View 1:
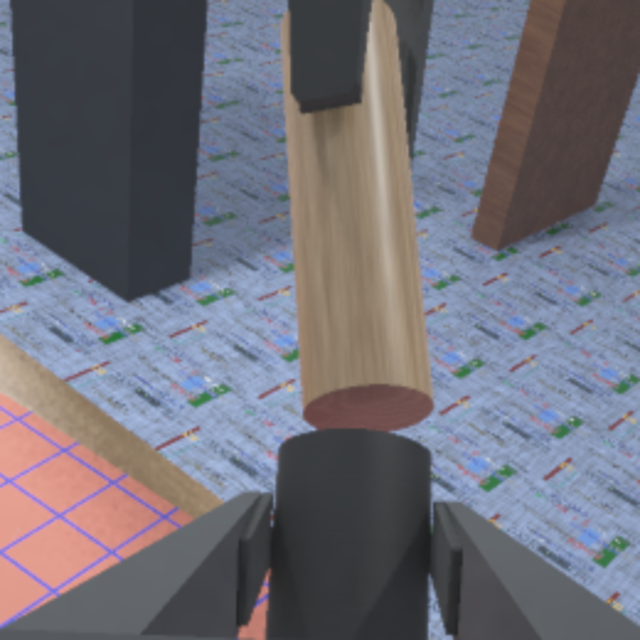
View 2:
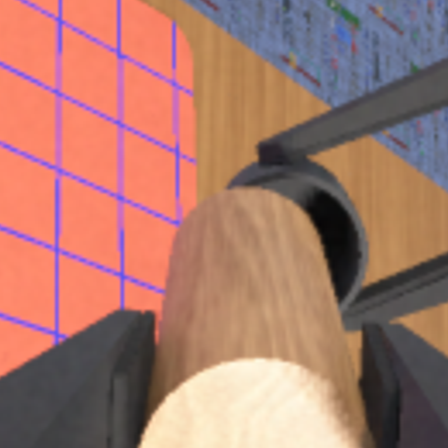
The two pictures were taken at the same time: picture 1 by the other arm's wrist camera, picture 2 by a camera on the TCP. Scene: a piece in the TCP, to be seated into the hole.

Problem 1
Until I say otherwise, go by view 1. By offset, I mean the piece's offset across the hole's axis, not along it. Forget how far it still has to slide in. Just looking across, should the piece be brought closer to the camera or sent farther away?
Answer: closer

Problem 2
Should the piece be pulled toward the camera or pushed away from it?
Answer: pulled

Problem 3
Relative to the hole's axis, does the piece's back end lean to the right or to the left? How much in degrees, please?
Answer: left, 7 degrees

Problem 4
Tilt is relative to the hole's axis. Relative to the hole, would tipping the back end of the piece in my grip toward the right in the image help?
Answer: Yes
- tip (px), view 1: [368, 411]
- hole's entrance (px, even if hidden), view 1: [355, 456]
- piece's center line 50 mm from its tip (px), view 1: [349, 176]
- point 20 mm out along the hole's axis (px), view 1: [360, 351]
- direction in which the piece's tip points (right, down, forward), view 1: [0.08, 0.95, -0.31]
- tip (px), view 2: [246, 262]
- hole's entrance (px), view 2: [287, 253]
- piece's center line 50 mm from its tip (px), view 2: [251, 362]
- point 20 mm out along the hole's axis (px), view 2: [288, 271]
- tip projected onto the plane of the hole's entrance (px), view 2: [247, 253]
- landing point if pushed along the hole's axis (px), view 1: [366, 468]
